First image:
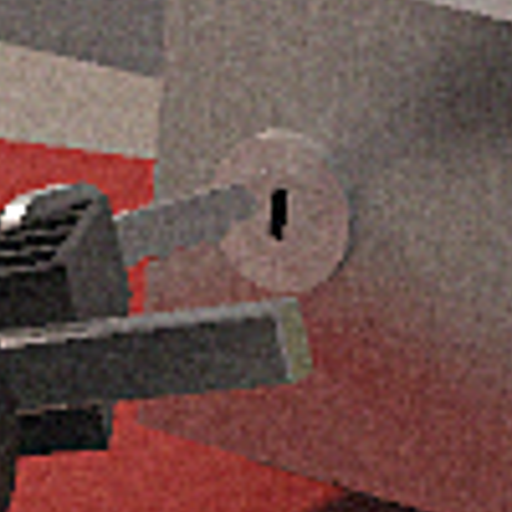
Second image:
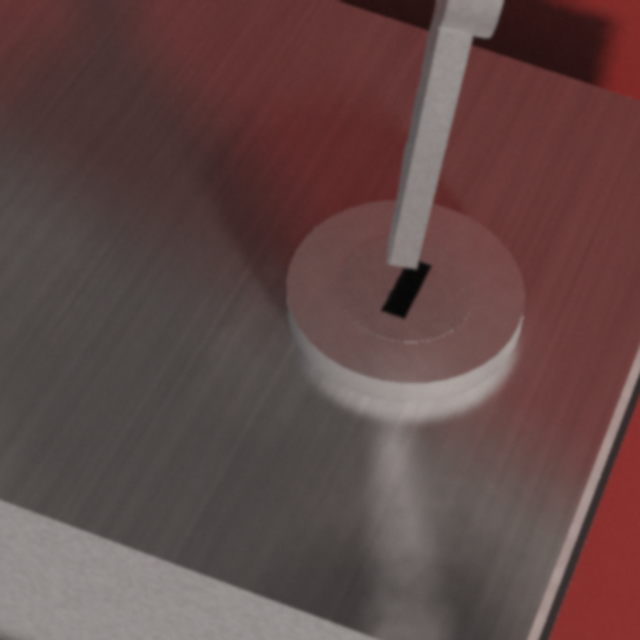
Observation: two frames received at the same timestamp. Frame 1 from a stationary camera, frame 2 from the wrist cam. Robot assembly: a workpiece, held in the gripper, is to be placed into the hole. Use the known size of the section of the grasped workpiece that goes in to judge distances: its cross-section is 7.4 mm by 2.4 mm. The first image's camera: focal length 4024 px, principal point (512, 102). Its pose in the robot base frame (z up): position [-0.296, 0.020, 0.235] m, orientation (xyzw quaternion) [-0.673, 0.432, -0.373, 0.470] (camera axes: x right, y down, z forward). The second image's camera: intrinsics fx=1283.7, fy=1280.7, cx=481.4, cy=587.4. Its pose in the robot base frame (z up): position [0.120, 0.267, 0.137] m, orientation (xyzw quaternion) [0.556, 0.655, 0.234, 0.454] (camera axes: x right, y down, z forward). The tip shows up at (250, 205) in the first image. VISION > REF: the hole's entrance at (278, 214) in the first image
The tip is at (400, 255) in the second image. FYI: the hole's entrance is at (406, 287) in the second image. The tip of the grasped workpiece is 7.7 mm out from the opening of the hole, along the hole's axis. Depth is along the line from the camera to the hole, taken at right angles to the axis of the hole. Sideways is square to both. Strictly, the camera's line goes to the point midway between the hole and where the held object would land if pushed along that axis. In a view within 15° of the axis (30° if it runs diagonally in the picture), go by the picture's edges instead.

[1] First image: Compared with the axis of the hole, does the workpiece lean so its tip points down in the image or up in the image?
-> down

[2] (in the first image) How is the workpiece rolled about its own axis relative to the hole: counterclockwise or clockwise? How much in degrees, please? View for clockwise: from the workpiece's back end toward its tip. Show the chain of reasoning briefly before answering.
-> Across its tip, its midline runs from (249, 197) to (252, 212)
Matched to the hole, that would run from (251, 197) to (250, 212)
So it's rolled about 19° counterclockwise
Answer: counterclockwise, 19°

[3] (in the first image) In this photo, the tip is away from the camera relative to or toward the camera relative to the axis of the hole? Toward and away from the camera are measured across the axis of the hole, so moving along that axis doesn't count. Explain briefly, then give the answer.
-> The first image: tip at (250, 205), hole at (278, 214)
The second image: tip at (400, 255), hole at (406, 287)
Let g be the gap along the axis, d the offset away from the first image's camera, and s the offset downward in the first image
s ≈ -2.7 mm
In the first image it looks 3.1 mm out along the axis: 0.57 g + 0.82 d = 3.1
In the second image it looks -0.8 mm across the axis (right is positive): 0.97 d - 0.25 s = -0.8
Solving: g = 7.6 mm, d = -1.5 mm
Answer: toward

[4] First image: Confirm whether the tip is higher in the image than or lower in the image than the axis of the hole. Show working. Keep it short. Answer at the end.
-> Tip at (250, 205), hole at (278, 214)
Gap along the axis ≈ 7.7 mm
Pushed straight in, it lands at (279, 193)
Its miss has a component of 18.9 px up in the image
Scale that way ≈ 6.99 px/mm
Offset = 18.9 / 6.99 = 2.7 mm
Answer: higher

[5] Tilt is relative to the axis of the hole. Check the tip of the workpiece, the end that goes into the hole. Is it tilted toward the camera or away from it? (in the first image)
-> Toward the camera

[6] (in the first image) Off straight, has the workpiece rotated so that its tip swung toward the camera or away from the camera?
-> Toward the camera
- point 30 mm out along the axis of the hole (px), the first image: (163, 263)
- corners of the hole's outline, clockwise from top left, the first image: (273, 186), (288, 190), (284, 241), (268, 237)
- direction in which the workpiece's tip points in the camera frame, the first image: [0.57, -0.16, 0.81]
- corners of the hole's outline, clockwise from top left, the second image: (408, 256), (432, 265), (404, 320), (379, 311)
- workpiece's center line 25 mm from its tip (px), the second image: (448, 37)
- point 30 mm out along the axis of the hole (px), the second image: (426, 24)
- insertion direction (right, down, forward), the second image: [-0.10, 0.47, 0.88]
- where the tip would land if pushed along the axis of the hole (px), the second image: (396, 311)
